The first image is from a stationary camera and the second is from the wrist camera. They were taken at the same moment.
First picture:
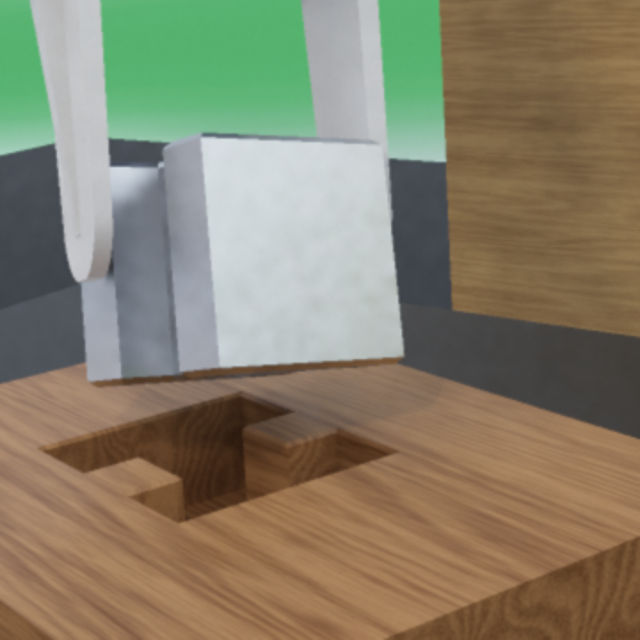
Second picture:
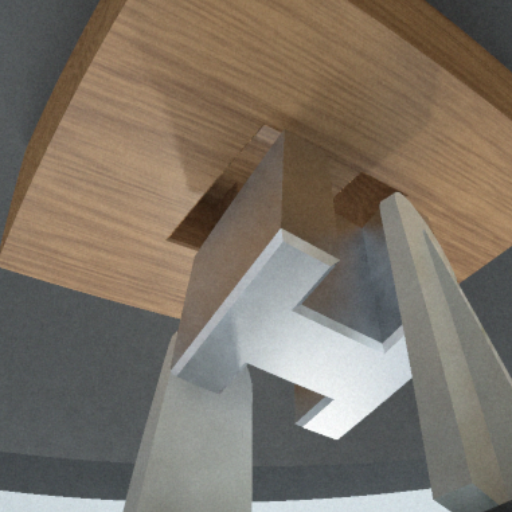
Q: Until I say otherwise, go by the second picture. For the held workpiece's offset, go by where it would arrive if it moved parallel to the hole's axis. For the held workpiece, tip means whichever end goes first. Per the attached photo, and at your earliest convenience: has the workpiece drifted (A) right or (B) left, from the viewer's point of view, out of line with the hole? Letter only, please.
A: A
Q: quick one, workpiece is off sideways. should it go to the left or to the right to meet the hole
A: to the left
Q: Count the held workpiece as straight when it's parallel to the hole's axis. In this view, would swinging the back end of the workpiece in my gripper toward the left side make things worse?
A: Yes
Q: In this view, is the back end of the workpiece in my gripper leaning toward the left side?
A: Yes
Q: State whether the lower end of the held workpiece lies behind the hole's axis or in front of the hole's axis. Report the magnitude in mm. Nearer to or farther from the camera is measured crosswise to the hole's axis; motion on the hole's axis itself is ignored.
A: In front, 6 mm
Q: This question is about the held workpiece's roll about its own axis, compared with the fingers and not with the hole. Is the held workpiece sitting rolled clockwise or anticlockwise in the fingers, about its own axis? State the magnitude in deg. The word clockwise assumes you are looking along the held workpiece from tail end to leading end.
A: Anticlockwise, 18 degrees
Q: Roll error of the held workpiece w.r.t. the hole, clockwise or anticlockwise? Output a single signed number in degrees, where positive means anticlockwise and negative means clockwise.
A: 3
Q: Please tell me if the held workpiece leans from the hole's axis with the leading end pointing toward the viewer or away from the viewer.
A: Away
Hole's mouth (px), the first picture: x=213, y=449
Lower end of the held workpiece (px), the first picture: x=243, y=375
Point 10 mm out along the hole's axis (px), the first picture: x=209, y=396
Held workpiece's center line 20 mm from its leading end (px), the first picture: x=234, y=266
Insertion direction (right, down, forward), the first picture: [0.07, 0.99, 0.13]
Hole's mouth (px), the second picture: x=285, y=217
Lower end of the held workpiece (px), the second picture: x=309, y=234
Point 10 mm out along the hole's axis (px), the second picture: x=290, y=247
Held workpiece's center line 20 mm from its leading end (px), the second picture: x=311, y=287
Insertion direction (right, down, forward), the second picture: [-0.15, -0.77, 0.62]
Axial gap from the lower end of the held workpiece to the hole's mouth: 12 mm
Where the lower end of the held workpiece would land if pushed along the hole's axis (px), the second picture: x=302, y=198
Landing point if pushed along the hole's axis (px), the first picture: x=247, y=438
